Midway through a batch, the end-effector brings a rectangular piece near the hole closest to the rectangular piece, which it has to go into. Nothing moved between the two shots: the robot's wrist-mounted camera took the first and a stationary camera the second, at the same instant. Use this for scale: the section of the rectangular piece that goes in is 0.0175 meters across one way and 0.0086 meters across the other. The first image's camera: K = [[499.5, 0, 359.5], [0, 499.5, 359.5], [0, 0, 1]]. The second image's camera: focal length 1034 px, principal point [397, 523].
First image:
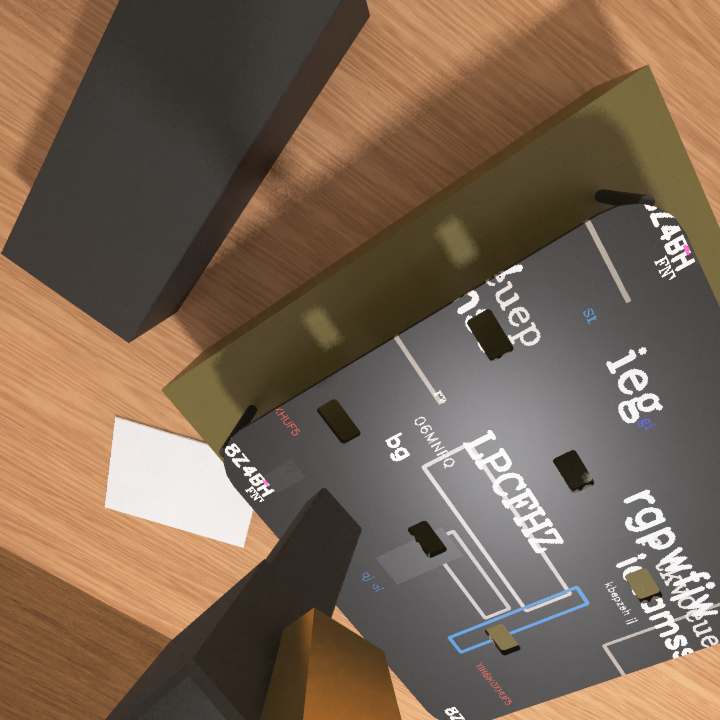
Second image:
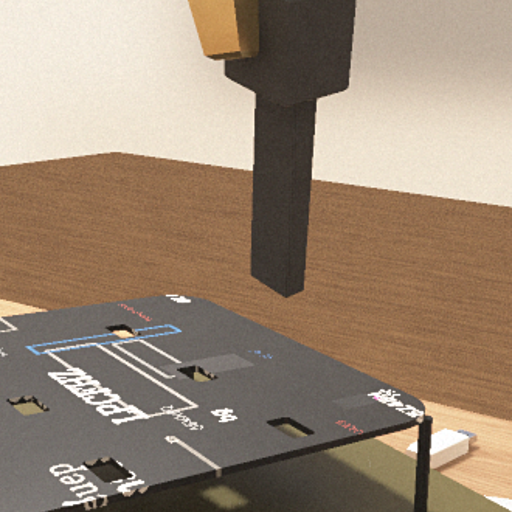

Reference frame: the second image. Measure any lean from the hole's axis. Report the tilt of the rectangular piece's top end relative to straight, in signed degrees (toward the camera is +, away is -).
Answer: +17°
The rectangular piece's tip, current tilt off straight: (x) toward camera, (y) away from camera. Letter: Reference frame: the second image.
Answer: y
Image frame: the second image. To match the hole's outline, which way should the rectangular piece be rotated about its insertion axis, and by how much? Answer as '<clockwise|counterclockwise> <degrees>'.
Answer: clockwise 11
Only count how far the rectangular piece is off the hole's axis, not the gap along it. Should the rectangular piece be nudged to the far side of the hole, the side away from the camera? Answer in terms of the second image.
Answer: No
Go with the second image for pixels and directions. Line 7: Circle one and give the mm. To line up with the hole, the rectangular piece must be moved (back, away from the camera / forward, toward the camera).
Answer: Forward, toward the camera, 6.8 mm
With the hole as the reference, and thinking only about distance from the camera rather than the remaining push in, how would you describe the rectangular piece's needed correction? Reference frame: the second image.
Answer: Closer to the camera
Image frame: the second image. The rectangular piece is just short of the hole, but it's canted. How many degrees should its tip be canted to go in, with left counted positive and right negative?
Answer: -3°
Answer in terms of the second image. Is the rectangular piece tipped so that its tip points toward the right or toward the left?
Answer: Its tip points toward the left.
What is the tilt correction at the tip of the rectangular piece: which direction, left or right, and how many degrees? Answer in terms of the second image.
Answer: Right, 3°
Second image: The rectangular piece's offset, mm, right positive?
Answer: -4.1 mm
